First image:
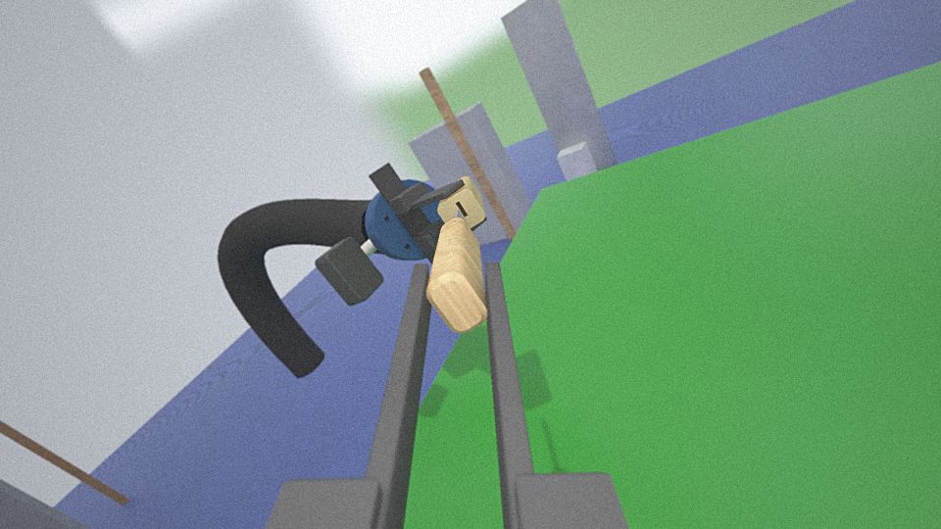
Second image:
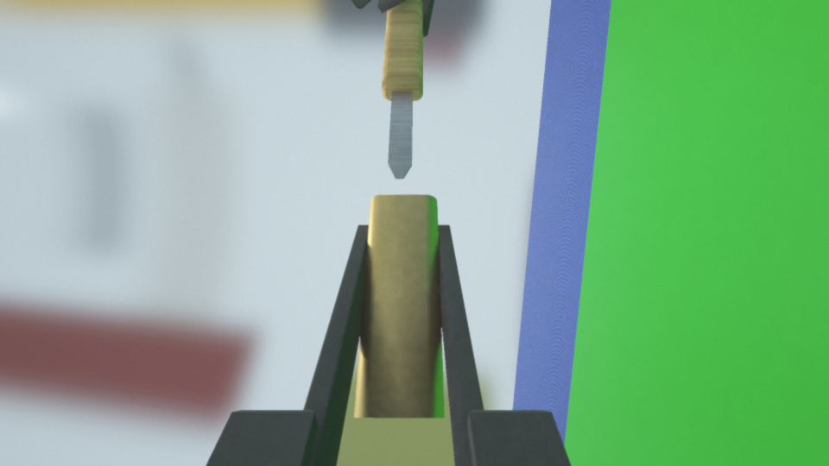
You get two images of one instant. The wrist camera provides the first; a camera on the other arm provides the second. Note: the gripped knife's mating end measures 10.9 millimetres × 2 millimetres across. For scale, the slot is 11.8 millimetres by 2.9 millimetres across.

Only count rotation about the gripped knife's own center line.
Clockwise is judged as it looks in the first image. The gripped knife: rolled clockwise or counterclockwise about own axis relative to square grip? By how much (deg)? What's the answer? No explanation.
counterclockwise, 31.4°

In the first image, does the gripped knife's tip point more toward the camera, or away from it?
away

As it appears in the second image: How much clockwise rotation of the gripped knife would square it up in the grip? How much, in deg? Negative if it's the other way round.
-31.4

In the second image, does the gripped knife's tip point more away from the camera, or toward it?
toward
